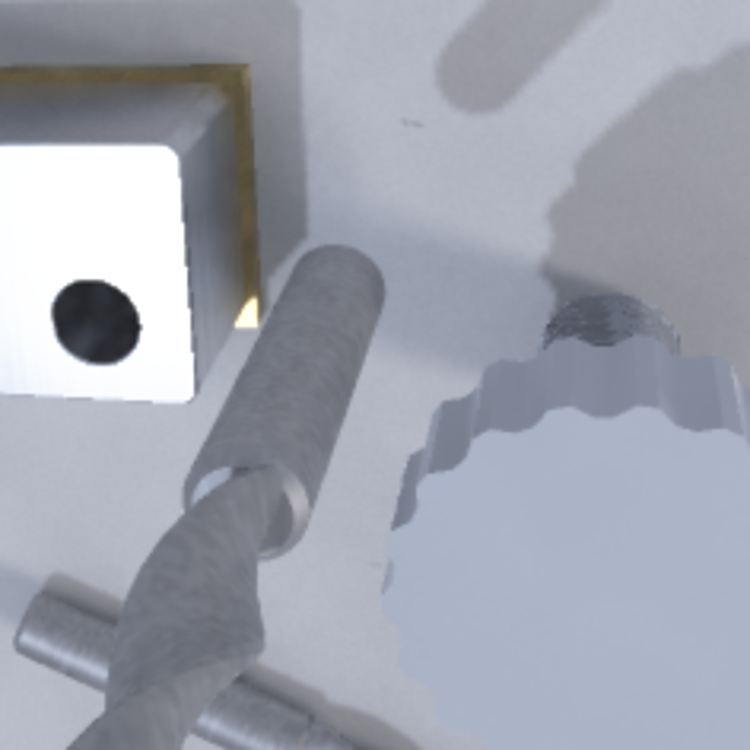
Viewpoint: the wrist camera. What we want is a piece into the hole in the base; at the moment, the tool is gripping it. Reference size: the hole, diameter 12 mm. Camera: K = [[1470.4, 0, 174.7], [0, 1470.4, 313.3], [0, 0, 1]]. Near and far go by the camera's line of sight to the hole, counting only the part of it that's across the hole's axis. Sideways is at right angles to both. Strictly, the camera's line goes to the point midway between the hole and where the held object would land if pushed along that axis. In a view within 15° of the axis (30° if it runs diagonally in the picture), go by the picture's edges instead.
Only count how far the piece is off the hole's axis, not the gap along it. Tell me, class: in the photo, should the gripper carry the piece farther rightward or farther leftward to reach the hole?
It should carry it farther leftward.

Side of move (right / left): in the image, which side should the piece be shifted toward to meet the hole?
Left

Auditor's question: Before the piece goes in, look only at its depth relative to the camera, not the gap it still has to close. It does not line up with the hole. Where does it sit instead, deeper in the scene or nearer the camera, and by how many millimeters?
Nearer the camera, 26.3 mm

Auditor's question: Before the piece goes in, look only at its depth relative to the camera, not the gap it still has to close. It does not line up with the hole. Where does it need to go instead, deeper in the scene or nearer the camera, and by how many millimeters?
Deeper in the scene, 26.3 mm

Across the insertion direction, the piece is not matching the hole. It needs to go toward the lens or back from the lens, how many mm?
Back from the lens, 26.3 mm.
